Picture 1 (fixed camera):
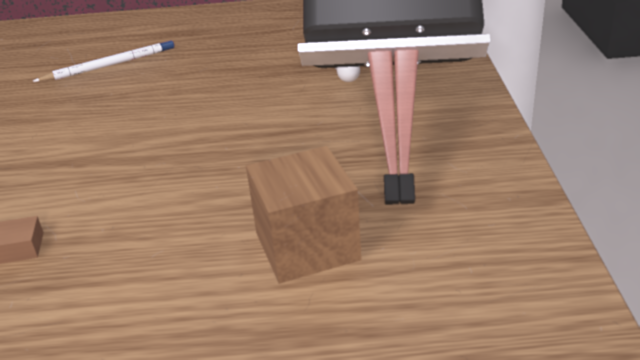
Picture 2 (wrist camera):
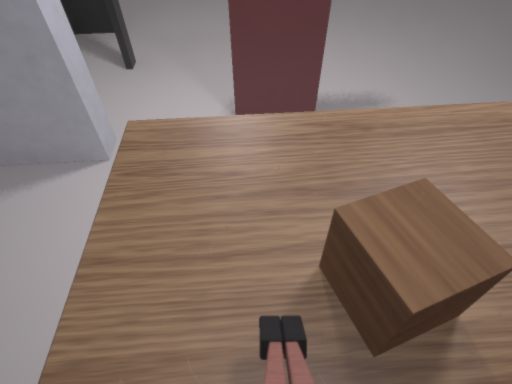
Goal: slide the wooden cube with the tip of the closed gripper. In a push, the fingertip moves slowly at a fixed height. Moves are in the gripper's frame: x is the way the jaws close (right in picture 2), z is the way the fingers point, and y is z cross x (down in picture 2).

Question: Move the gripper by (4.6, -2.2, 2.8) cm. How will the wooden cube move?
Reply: It slides, and turns clockwise by about 25° (seen from above).
